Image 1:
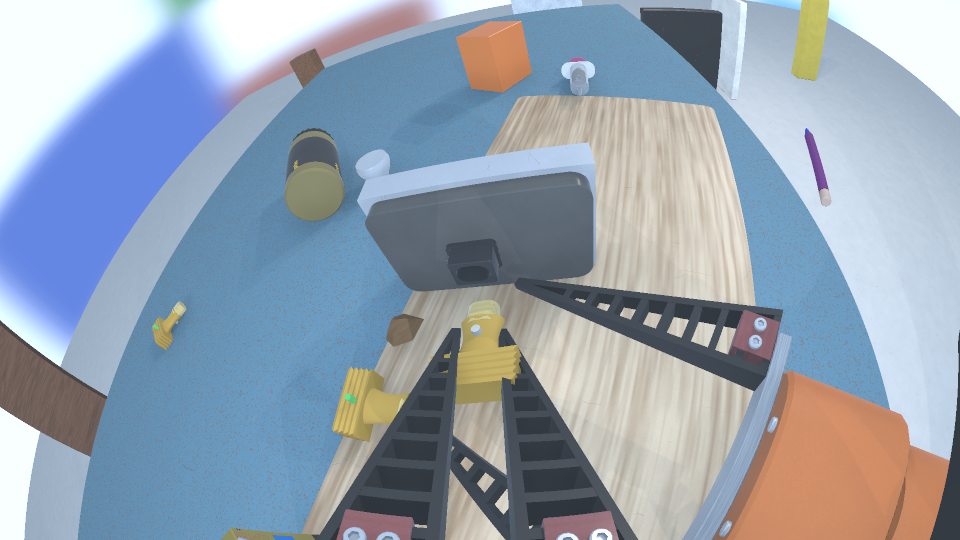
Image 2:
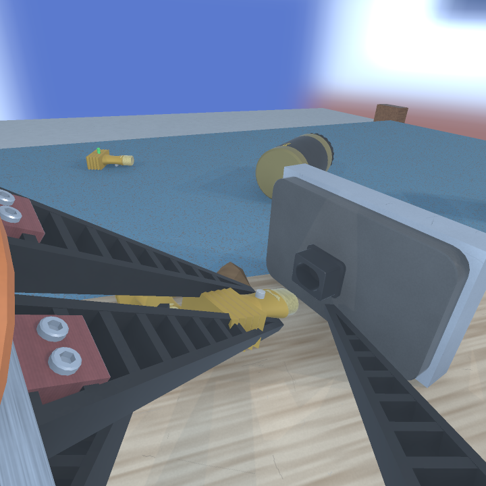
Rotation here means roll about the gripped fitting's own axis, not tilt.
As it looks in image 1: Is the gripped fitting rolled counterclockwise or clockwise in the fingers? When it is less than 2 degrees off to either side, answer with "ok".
counterclockwise
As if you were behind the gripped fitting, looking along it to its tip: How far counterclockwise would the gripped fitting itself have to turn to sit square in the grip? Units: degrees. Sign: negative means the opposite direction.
-19
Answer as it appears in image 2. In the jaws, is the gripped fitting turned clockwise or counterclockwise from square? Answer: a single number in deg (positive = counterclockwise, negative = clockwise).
19
